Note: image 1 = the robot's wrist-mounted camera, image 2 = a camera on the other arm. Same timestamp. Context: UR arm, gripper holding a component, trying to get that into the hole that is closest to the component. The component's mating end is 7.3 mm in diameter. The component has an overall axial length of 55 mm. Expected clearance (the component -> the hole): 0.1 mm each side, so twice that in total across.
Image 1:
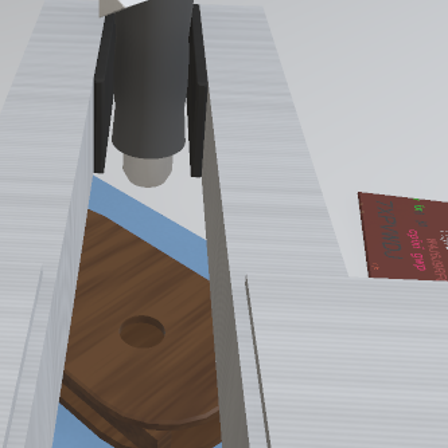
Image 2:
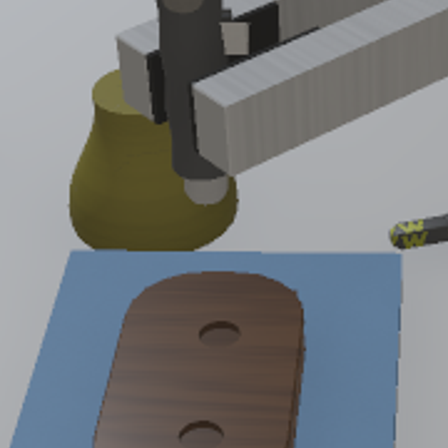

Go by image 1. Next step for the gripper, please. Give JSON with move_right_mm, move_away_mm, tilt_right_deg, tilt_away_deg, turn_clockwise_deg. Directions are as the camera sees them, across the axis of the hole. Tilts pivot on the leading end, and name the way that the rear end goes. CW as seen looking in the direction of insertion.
{"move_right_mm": 0.1, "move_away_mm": 0.0, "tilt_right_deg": 0, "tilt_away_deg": 0, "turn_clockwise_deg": 0}
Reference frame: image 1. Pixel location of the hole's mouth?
x=142, y=331
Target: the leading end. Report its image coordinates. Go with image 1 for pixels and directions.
x=147, y=176
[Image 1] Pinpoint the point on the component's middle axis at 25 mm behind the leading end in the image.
x=152, y=18
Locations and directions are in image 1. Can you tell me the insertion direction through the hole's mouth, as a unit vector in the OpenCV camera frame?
[-0.02, 0.90, 0.44]
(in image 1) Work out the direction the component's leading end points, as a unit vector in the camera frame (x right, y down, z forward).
[-0.02, 0.90, 0.44]
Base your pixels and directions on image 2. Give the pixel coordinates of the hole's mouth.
x=219, y=334
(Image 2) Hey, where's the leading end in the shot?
x=207, y=195
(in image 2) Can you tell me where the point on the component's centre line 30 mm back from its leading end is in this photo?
x=192, y=31
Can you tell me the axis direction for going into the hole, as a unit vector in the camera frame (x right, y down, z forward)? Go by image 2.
[0.08, 0.75, 0.66]
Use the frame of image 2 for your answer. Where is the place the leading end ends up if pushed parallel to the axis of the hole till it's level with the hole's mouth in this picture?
x=219, y=334
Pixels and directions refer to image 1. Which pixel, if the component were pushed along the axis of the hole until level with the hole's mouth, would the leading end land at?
x=141, y=331
